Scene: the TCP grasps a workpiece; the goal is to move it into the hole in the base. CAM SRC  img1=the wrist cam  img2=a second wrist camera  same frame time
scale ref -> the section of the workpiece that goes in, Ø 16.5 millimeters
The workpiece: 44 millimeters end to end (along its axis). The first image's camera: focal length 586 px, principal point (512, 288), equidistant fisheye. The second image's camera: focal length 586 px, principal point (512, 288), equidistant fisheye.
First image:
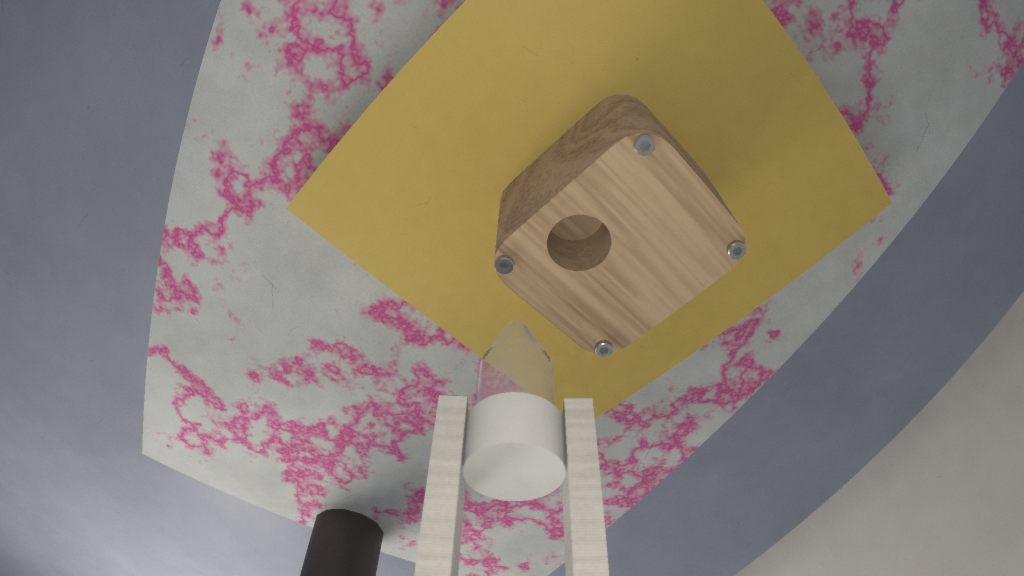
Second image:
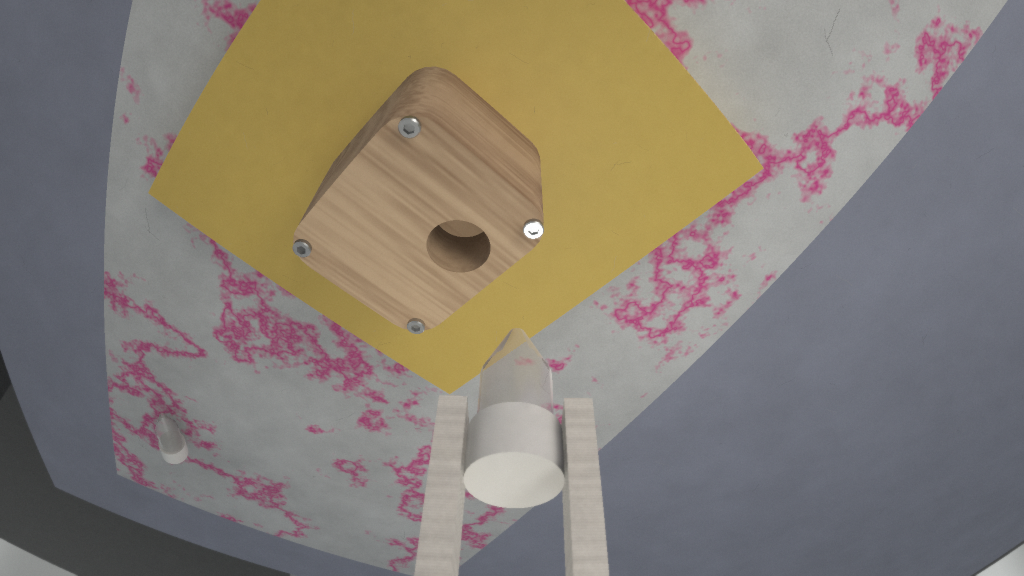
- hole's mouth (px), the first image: (579, 243)
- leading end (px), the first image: (517, 325)
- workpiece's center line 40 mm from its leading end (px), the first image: (514, 457)
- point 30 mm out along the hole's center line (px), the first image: (587, 301)
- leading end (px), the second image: (516, 334)
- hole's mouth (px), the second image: (458, 247)
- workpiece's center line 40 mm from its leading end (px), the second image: (514, 465)
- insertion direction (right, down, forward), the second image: [0.01, -0.64, 0.77]
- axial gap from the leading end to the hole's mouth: 38.7 mm
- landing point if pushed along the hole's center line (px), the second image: (518, 243)
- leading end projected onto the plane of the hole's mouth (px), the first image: (519, 246)
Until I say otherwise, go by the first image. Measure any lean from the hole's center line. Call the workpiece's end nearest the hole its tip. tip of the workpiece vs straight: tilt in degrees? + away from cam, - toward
-3°
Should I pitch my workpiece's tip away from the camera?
Yes.
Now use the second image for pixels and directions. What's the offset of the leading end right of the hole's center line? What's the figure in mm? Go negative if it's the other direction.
+17.8
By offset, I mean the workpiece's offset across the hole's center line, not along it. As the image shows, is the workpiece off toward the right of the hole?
Yes
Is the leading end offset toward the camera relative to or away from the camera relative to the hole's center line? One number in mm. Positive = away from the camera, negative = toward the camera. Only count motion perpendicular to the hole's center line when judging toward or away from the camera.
-3.1
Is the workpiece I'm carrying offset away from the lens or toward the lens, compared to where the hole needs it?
It's offset toward the lens.
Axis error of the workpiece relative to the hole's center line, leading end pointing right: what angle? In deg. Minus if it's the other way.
+1
